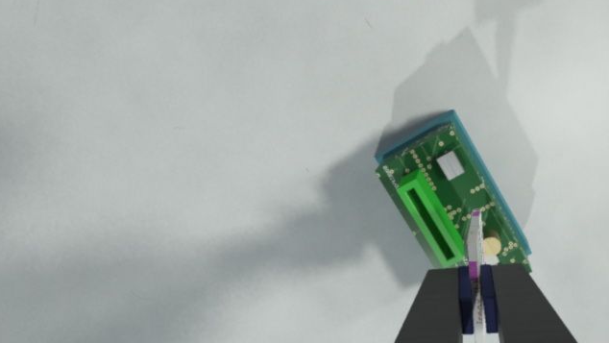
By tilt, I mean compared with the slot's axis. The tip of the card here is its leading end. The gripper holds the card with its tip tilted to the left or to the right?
The tip is tilted to the right.

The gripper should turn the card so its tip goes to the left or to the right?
So the tip goes to the left.

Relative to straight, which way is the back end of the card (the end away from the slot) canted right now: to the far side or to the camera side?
Camera side

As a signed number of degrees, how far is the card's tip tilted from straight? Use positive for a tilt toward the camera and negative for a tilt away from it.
-4°

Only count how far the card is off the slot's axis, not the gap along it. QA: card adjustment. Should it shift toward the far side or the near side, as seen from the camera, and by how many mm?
Near side, 4.5 mm

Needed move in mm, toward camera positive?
4.5 mm

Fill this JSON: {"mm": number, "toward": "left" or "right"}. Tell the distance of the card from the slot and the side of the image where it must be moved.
{"mm": 14.6, "toward": "left"}

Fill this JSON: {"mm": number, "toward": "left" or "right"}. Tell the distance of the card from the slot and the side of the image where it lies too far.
{"mm": 14.6, "toward": "right"}

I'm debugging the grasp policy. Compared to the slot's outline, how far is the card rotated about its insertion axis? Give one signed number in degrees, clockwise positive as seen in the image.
24°

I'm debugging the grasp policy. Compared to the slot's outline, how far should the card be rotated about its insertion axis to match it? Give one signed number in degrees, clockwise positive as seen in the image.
-24°

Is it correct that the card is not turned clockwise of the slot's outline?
No
